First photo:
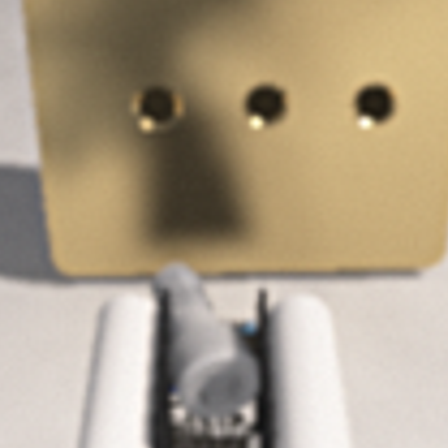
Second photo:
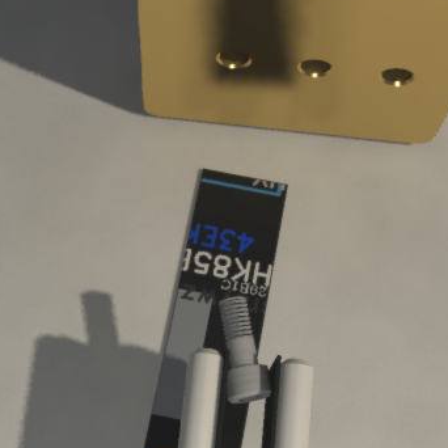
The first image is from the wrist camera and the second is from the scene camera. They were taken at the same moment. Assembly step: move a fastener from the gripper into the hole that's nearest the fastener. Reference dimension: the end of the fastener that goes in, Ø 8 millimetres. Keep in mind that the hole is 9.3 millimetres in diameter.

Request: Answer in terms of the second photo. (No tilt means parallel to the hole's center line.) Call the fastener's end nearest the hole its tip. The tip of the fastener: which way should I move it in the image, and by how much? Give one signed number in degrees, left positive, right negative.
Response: -16°
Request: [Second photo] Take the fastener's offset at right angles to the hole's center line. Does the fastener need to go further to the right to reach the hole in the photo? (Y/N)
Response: N
